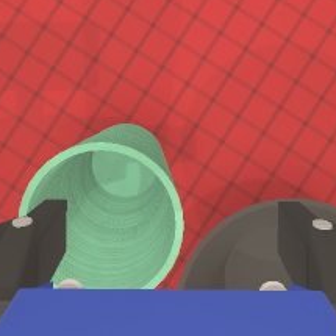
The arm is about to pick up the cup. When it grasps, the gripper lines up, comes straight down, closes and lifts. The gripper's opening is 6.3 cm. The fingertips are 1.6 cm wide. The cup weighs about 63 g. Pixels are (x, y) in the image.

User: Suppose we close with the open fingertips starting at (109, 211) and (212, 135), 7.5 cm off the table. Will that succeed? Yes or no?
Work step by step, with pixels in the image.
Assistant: Way in: clear.
The fingers overlap it by 1.9 cm from their tips.
Width at the pads: 0.6 cm
Once gripped, the pads press on it head-on.
Weight: about 63 g
Center of mass: (116, 185), 3.4 cm horizontally from the middle of where it's gripped
The pads can hold that.
Answer: Yes
